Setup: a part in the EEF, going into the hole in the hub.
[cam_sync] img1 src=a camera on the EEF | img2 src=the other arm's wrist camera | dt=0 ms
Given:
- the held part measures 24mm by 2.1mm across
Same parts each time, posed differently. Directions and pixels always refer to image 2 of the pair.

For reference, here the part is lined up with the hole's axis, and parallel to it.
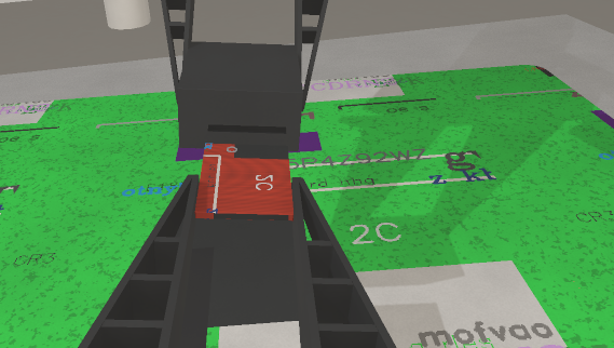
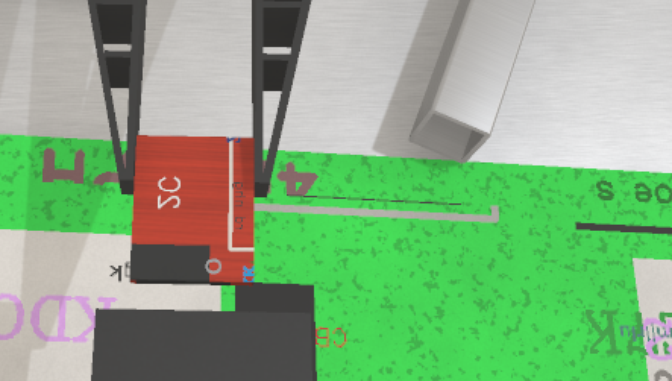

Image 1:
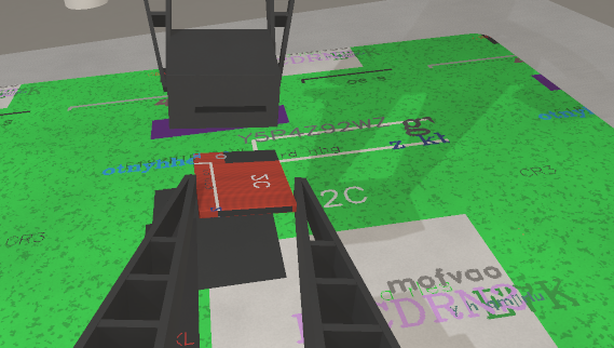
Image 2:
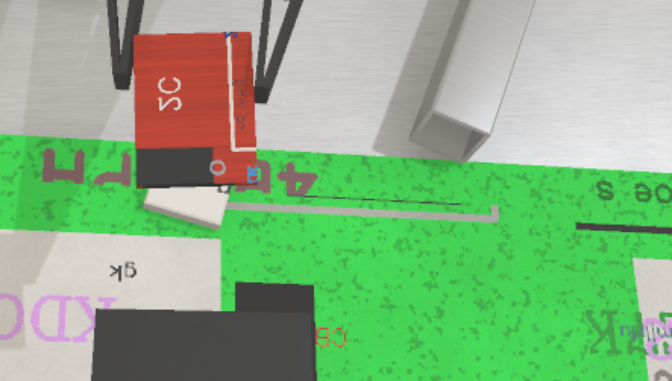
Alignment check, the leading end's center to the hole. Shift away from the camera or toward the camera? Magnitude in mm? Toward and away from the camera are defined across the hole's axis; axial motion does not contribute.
away, 2.7 mm
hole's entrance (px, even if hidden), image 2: (190, 334)

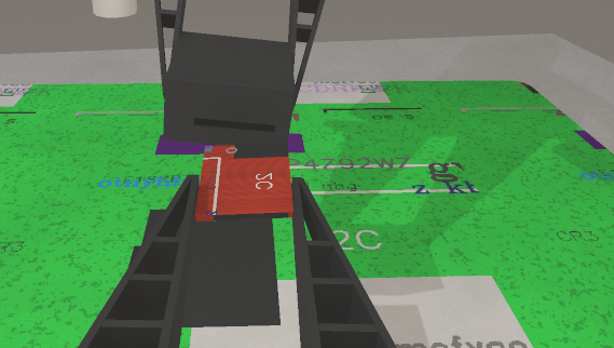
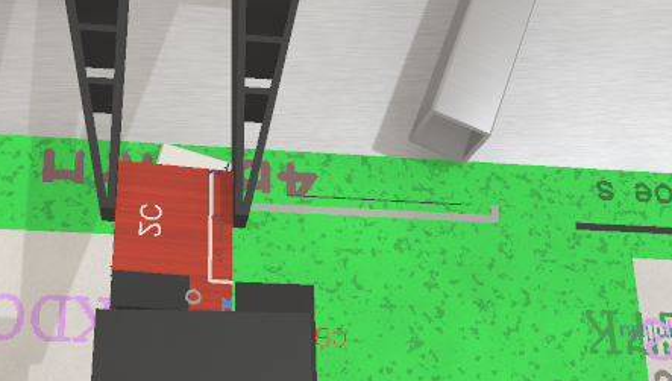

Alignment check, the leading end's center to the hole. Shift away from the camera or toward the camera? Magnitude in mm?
toward, 3.8 mm
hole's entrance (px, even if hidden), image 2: (190, 334)

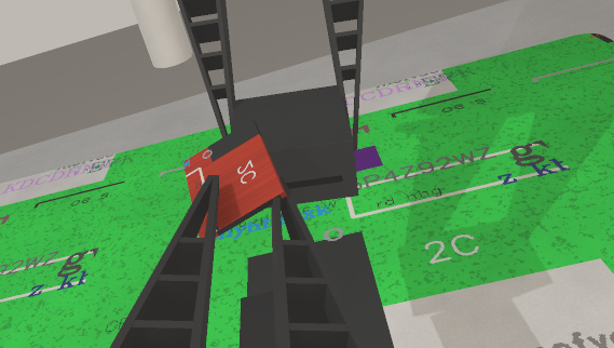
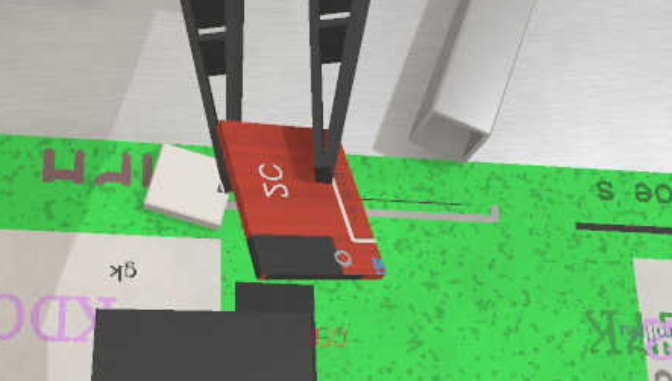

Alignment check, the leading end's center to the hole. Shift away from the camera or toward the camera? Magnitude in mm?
away, 19.4 mm
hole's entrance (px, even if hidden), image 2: (190, 334)

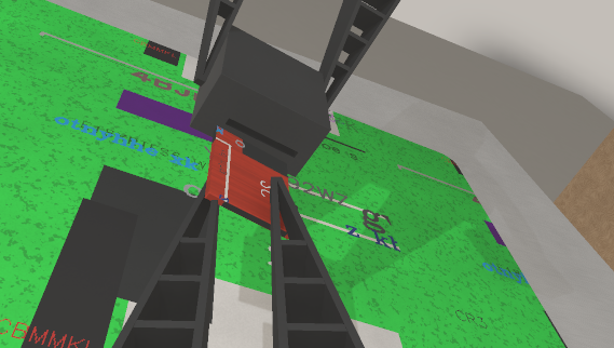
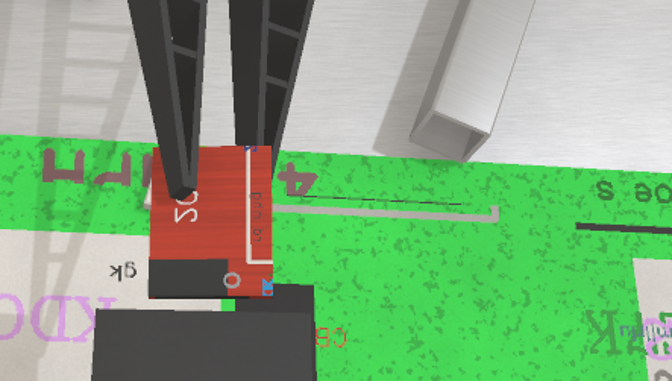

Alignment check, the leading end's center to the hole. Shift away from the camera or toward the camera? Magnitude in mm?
toward, 0.1 mm
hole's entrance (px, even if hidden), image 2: (190, 334)
